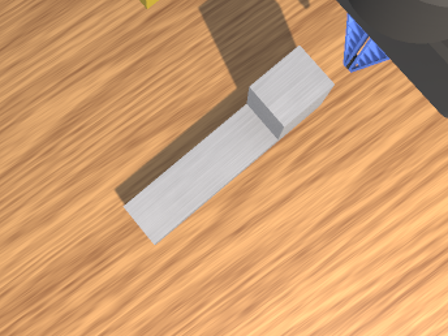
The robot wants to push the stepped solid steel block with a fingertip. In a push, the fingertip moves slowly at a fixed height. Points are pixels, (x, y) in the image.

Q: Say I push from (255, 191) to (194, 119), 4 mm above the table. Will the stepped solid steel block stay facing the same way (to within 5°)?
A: No
